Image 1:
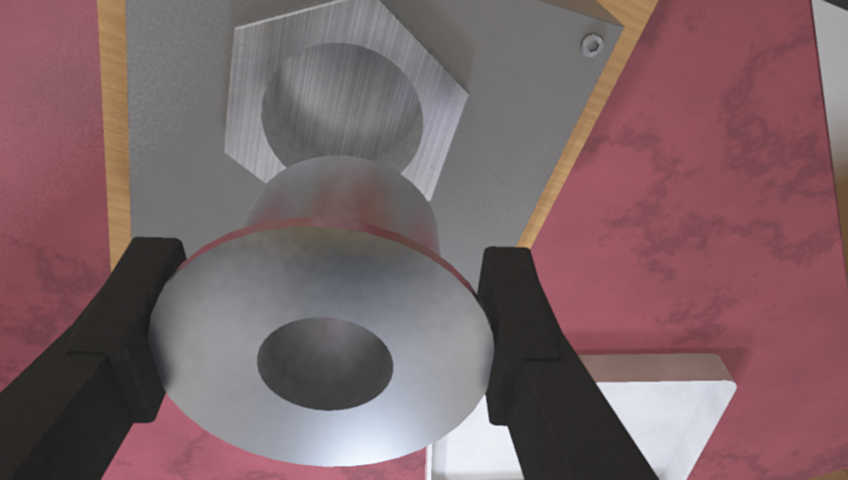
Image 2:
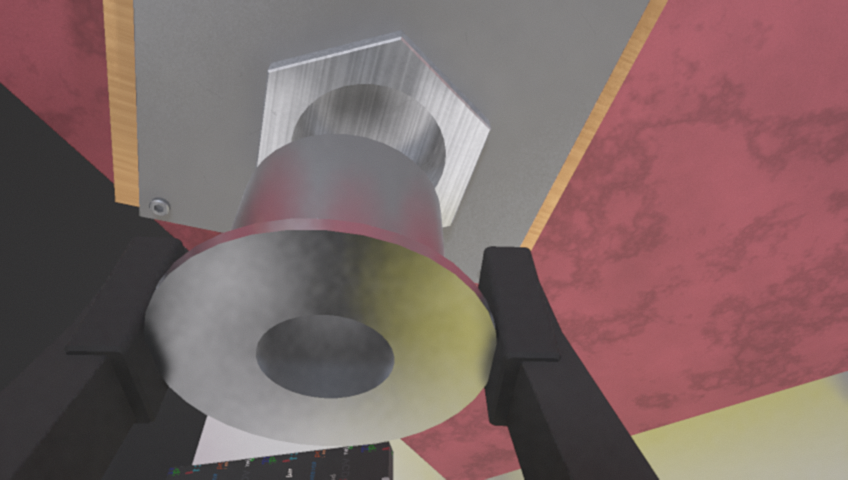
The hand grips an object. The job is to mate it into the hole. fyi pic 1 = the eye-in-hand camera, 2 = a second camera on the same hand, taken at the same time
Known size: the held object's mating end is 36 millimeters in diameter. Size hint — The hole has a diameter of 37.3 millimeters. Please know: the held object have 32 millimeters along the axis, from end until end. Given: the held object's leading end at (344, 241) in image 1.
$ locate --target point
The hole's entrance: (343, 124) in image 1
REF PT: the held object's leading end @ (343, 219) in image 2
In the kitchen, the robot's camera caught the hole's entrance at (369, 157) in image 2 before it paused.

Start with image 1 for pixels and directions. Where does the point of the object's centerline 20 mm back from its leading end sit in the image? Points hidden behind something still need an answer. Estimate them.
(333, 312)
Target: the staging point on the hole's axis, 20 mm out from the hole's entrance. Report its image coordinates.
(334, 166)
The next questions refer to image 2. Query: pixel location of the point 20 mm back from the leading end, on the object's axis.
(333, 299)
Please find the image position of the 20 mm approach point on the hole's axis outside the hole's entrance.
(364, 205)
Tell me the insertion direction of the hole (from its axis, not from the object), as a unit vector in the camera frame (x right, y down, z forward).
[-0.03, -0.63, 0.77]
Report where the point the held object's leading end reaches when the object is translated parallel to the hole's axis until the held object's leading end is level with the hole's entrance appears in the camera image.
(356, 128)
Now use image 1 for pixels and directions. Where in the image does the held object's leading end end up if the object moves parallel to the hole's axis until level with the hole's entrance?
(356, 153)
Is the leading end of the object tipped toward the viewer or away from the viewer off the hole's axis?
away
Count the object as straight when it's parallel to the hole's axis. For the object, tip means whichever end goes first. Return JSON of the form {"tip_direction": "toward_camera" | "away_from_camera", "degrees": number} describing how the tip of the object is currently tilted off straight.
{"tip_direction": "away_from_camera", "degrees": 2}
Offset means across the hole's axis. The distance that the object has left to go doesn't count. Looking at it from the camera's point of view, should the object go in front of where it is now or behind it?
front
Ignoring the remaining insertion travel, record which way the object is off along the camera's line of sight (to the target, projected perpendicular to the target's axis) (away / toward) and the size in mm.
Away, 7 mm
